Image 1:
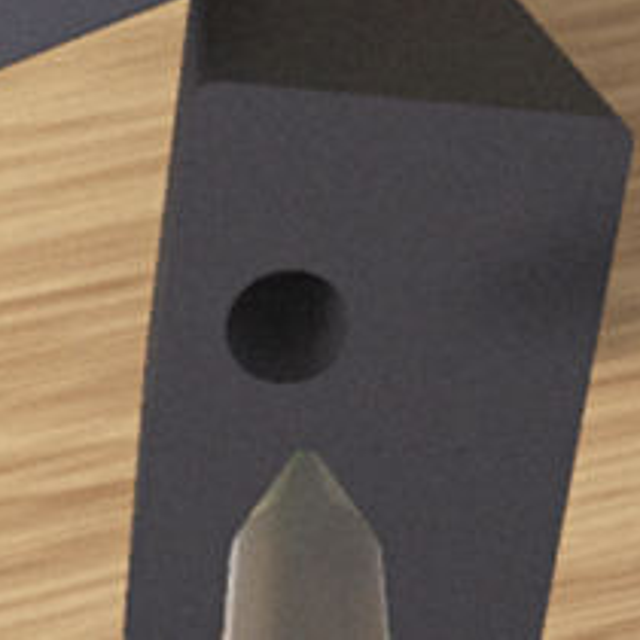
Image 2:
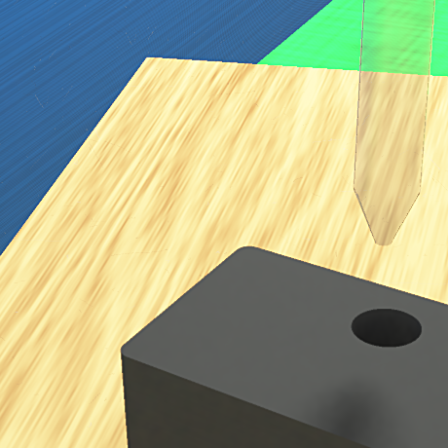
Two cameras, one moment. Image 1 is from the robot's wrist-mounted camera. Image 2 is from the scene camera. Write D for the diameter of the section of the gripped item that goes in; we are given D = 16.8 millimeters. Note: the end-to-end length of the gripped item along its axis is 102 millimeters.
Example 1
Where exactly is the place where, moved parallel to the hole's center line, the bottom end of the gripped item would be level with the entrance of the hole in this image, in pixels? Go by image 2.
(380,326)
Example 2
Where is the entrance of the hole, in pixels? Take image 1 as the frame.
(287,327)
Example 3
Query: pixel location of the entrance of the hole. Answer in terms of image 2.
(386,327)
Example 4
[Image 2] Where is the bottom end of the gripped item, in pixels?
(383,242)
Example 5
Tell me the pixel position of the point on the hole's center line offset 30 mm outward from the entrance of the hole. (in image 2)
(390,230)
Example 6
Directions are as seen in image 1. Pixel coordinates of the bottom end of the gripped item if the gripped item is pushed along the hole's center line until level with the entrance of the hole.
(290,337)
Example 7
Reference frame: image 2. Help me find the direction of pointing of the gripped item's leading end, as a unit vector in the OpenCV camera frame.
[0.04, 0.91, 0.42]
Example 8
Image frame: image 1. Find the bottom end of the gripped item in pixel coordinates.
(306,465)
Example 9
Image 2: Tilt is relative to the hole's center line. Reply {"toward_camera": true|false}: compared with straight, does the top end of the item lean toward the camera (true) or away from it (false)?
{"toward_camera": false}
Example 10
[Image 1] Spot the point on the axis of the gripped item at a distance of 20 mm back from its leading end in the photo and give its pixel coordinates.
(306,600)
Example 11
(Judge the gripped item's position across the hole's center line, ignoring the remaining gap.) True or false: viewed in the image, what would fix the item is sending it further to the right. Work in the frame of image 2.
True
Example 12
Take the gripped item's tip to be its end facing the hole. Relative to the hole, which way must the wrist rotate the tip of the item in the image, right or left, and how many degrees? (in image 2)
Right, 2 degrees
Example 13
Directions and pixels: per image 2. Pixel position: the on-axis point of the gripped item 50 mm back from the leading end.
(395,57)
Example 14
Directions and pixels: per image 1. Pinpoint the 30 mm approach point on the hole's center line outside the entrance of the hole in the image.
(305,476)
